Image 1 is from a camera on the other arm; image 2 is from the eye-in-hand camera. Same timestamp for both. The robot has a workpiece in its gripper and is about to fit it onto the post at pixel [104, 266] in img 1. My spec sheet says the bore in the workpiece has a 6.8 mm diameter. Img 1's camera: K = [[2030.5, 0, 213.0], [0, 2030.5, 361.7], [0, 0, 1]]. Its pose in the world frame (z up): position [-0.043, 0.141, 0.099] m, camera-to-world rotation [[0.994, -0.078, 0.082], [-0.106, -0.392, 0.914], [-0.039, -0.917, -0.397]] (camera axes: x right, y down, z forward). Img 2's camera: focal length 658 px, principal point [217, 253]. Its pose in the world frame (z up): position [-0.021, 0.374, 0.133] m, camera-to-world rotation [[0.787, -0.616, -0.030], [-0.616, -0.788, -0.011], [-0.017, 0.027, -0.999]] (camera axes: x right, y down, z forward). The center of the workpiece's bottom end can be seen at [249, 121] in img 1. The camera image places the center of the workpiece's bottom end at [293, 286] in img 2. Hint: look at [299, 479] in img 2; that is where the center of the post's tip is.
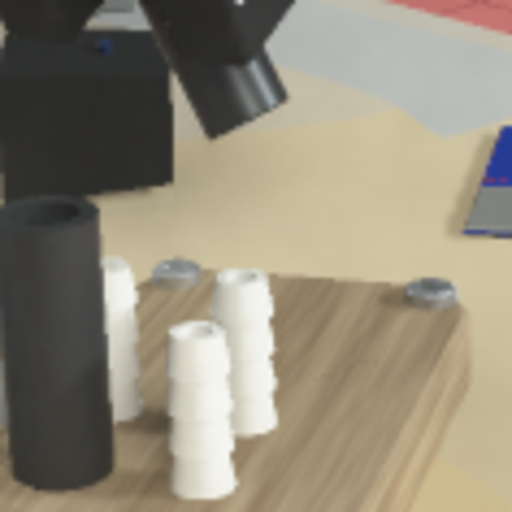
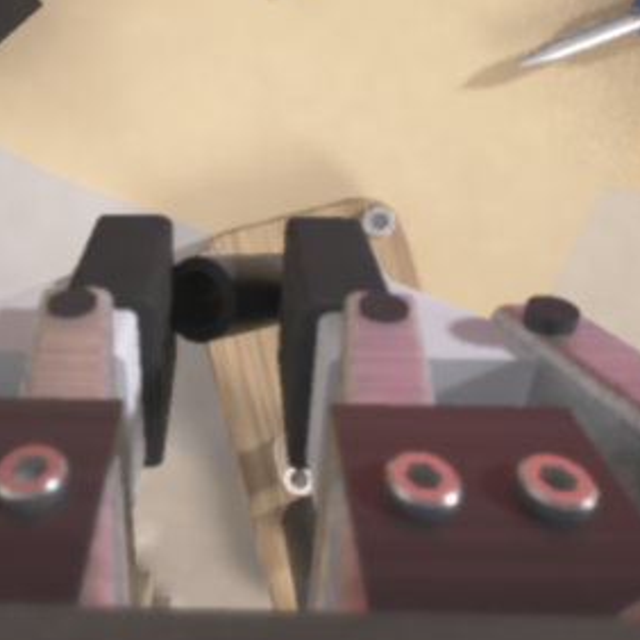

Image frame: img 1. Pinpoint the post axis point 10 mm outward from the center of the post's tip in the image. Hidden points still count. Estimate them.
[98, 172]
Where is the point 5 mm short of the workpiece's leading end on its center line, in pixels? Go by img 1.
[229, 81]
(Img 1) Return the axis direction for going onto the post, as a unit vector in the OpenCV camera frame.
[0.04, 0.92, 0.40]
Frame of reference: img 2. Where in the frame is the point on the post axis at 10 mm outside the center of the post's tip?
[306, 504]
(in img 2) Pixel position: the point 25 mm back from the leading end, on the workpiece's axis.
[205, 298]
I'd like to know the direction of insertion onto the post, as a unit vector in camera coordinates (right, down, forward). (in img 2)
[0.02, -0.03, 1.00]
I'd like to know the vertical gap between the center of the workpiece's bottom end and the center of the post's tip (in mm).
6.3 mm
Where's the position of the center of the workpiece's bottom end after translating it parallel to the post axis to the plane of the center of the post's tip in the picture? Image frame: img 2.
[289, 283]
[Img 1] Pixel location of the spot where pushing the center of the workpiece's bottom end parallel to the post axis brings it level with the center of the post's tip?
[251, 174]
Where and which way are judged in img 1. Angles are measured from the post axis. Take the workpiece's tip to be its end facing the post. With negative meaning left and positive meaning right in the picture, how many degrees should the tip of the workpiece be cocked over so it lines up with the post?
-25°
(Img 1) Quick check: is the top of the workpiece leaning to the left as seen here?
Yes.
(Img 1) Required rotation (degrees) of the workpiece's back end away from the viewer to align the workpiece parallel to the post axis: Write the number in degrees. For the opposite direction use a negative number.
-18
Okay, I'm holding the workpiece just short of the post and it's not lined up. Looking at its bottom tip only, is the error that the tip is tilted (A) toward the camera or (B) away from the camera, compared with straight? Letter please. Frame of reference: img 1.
A
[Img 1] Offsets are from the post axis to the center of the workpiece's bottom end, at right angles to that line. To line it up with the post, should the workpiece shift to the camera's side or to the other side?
the camera's side
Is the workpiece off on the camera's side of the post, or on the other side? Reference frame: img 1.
the other side
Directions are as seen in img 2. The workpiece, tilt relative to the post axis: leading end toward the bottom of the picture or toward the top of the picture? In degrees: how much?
0 degrees
